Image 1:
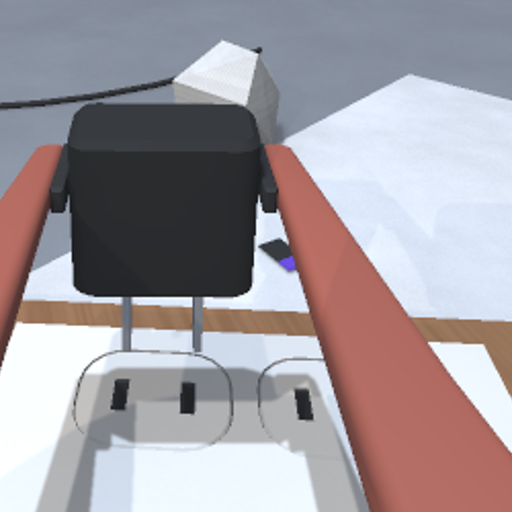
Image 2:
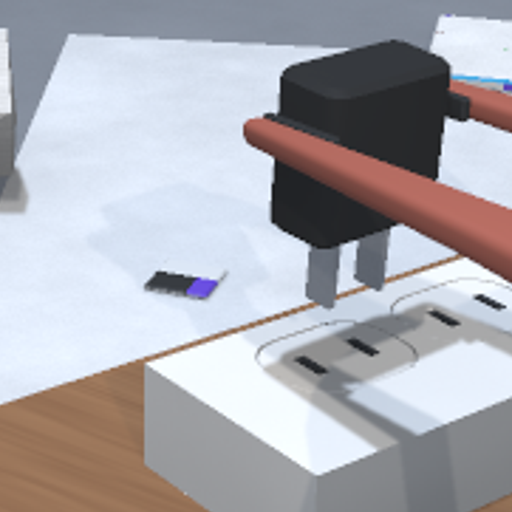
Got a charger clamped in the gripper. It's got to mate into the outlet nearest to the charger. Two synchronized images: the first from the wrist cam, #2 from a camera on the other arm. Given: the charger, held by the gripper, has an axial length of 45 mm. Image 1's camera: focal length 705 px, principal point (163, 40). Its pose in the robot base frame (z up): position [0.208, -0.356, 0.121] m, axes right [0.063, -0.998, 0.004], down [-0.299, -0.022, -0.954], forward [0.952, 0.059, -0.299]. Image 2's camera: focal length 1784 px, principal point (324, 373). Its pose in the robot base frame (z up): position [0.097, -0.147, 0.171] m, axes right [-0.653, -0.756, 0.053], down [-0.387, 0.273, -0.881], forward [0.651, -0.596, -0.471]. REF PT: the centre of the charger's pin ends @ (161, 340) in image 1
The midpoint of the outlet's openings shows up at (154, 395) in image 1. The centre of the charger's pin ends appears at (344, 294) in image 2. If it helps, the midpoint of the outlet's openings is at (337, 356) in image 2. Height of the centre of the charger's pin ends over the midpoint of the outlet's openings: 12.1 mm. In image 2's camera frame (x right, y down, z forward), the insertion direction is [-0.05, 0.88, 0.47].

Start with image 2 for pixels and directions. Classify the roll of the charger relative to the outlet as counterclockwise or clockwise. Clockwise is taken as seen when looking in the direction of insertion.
counterclockwise
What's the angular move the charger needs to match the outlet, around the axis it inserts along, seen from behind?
4 degrees clockwise
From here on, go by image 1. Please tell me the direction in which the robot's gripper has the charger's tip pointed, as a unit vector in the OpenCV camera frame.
[-0.01, 0.94, 0.34]
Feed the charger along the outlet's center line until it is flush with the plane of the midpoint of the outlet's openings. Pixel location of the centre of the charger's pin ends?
(161, 393)
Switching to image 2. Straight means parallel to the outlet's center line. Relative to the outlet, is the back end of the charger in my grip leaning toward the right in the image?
Yes
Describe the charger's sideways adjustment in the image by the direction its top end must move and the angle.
Left, 2°
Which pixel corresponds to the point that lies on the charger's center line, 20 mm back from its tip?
(354, 194)
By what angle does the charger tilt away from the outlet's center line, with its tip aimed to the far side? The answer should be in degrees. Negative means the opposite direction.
1
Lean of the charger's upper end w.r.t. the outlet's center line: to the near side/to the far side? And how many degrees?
1 degree to the near side
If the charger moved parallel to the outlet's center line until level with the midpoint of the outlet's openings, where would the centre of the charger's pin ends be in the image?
(340, 352)
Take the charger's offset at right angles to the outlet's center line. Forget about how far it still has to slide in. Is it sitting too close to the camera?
No
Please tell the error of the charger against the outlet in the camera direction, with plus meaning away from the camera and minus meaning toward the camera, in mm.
+1.4 mm
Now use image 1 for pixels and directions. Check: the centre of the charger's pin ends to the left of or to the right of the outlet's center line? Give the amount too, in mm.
1.4 mm right
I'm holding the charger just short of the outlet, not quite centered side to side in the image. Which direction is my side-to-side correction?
Leftward.
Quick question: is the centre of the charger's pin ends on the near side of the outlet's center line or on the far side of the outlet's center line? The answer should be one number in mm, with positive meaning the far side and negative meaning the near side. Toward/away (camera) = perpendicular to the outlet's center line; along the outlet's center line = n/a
0.5
